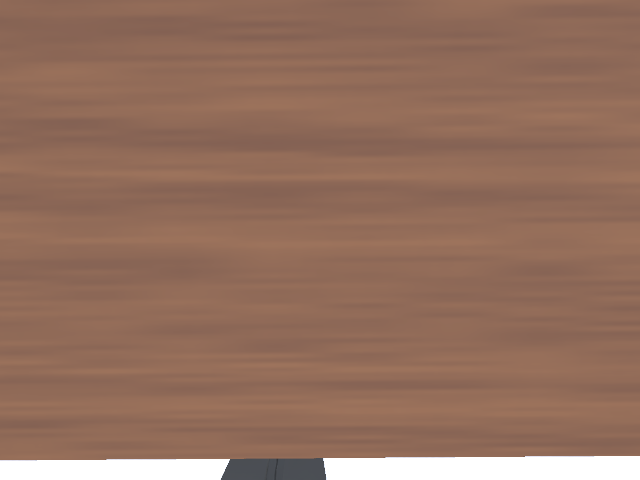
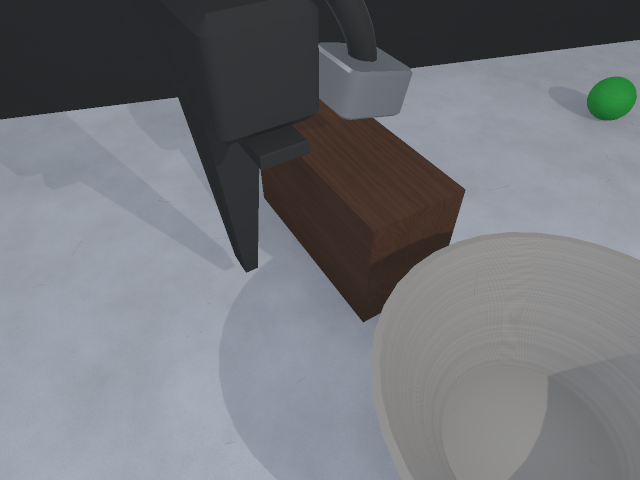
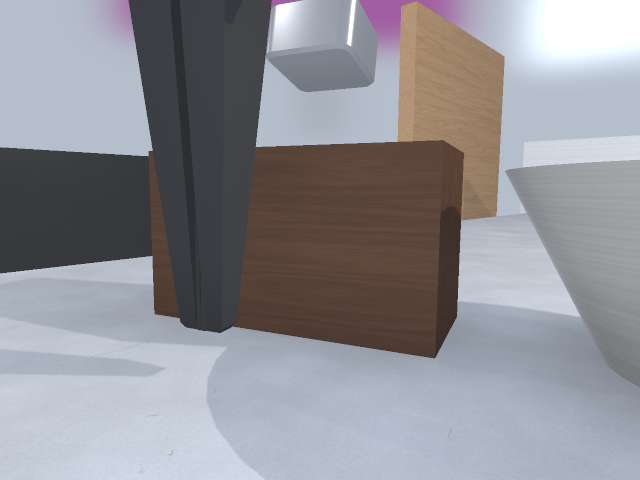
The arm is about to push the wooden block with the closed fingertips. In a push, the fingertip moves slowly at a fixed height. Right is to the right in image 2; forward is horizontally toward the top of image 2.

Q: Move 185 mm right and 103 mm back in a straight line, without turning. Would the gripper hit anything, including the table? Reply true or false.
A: true
